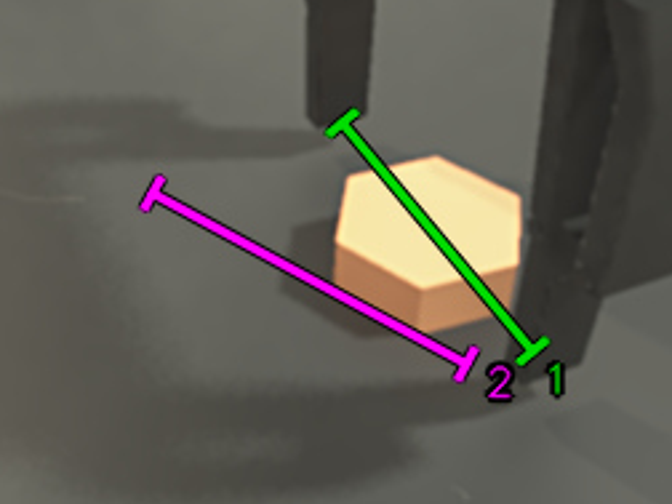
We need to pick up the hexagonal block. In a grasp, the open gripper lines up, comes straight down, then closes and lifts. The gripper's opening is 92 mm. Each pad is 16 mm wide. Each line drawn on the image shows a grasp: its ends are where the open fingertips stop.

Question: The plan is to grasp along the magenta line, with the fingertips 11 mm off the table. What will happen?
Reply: The fingers miss it, and close on air.
